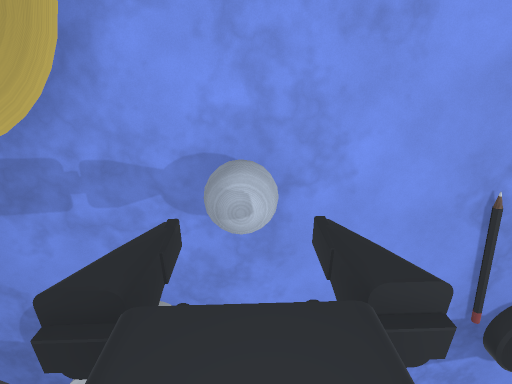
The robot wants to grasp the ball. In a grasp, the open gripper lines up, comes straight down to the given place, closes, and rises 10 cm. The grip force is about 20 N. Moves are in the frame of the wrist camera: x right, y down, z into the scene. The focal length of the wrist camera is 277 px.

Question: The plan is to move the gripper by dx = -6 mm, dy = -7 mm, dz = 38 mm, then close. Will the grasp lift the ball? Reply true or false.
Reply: false

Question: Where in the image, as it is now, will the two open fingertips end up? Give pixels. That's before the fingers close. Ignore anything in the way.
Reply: (188, 211) and (291, 210)

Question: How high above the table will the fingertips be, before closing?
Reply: 48 mm

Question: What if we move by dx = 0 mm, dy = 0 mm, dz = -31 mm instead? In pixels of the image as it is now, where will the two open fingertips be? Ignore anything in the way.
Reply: (159, 244) and (329, 240)
